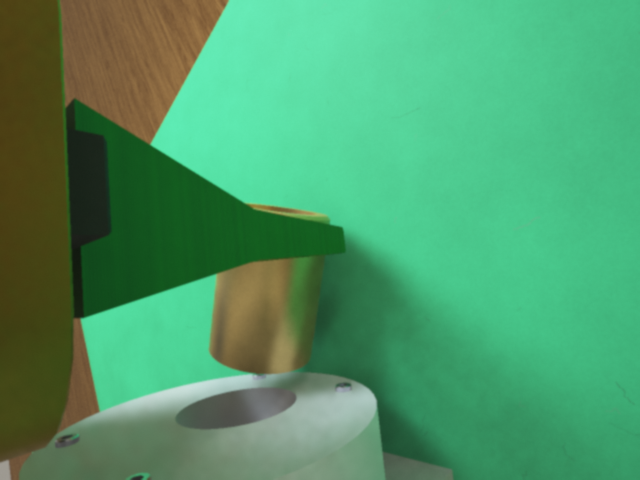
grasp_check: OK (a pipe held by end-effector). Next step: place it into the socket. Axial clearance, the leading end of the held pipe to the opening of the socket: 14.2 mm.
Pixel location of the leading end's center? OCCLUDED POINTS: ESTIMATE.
(260,349)
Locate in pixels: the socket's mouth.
(238,405)
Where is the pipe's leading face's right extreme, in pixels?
(309,351)
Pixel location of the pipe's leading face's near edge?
(261,374)
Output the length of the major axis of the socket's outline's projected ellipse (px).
123 px
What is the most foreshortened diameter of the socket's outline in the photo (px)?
36 px
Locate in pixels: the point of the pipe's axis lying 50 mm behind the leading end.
(277,218)
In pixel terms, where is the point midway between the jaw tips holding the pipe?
(296,249)
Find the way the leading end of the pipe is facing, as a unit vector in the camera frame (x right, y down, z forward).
[-0.14, 0.98, 0.13]
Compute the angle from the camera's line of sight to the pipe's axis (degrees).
65.7 deg
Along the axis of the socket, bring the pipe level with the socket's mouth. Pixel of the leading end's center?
(264,387)
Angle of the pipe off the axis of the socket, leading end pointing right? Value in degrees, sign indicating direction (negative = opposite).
-10.8
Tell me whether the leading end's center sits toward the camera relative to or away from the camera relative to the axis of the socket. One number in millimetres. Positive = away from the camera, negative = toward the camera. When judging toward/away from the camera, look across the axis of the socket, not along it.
16
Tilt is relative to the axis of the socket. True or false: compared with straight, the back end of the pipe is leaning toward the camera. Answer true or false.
true
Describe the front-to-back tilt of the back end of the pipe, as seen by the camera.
Leaning toward the camera
